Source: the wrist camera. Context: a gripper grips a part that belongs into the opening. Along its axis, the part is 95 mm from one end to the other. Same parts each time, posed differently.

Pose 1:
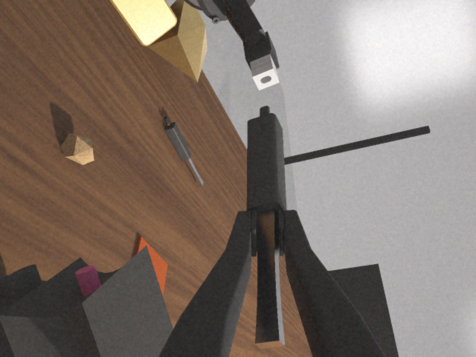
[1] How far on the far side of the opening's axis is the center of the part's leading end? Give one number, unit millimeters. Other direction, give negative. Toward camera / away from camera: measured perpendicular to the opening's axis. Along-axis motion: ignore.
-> -2
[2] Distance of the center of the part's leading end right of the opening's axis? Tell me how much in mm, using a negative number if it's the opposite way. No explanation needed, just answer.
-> -3
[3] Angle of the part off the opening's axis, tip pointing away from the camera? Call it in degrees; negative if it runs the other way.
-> 0
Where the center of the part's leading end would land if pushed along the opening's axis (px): [259, 77]
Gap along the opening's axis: 22 mm

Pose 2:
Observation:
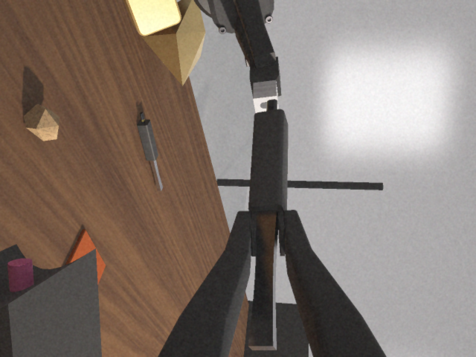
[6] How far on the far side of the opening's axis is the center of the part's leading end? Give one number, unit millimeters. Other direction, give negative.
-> -6
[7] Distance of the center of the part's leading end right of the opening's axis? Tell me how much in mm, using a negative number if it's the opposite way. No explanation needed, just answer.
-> +3
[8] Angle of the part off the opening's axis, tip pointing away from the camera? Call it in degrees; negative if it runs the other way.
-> -7
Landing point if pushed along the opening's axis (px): [271, 93]
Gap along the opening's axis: 6 mm

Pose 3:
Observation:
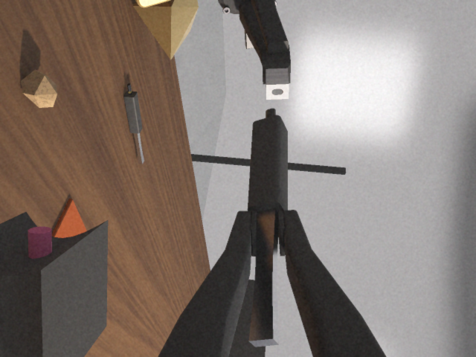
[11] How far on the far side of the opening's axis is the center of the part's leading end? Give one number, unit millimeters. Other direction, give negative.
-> -3
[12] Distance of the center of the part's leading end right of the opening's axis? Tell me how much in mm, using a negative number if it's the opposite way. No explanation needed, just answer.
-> -3
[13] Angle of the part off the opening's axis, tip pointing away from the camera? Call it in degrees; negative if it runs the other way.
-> +2
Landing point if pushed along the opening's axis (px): [269, 87]
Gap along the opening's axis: 16 mm

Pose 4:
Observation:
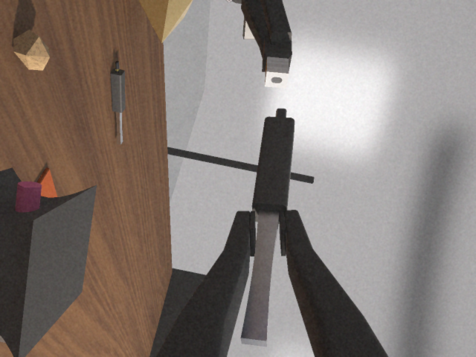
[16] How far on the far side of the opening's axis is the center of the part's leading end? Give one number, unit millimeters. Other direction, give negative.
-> -2
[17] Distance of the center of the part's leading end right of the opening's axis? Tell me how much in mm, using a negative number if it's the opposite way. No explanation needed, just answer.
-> +2
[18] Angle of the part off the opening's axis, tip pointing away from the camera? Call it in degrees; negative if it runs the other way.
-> +1
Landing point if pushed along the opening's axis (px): [281, 75]
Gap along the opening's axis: 24 mm

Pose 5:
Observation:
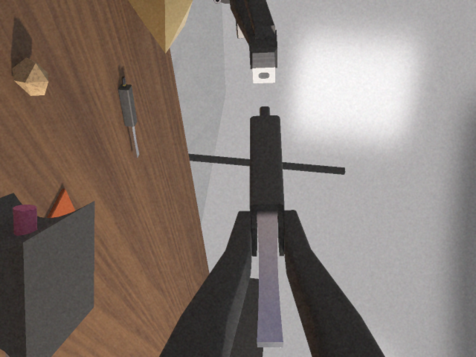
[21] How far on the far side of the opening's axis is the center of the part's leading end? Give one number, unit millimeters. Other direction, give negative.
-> 0
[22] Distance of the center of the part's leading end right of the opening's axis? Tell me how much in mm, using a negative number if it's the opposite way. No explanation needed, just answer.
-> 0
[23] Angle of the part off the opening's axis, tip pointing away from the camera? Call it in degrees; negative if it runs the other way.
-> 0
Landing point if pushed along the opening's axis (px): [264, 75]
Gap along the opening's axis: 22 mm

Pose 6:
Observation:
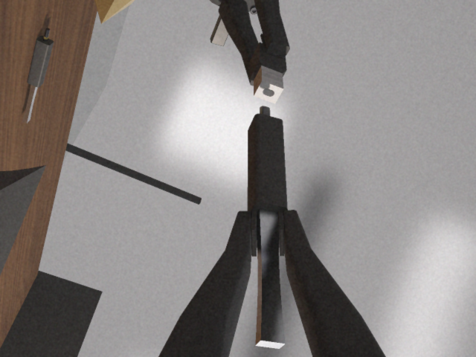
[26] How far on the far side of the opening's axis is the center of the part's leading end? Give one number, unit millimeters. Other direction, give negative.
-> +3
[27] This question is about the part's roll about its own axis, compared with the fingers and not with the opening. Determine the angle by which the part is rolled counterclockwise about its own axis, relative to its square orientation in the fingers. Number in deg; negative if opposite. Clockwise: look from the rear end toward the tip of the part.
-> -21
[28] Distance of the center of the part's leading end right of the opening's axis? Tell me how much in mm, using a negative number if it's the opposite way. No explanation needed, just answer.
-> -2
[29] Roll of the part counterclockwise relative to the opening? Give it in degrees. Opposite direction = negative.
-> +5
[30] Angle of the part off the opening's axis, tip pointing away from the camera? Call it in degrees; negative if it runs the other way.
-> -3
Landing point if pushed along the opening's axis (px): [264, 99]
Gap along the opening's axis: 6 mm
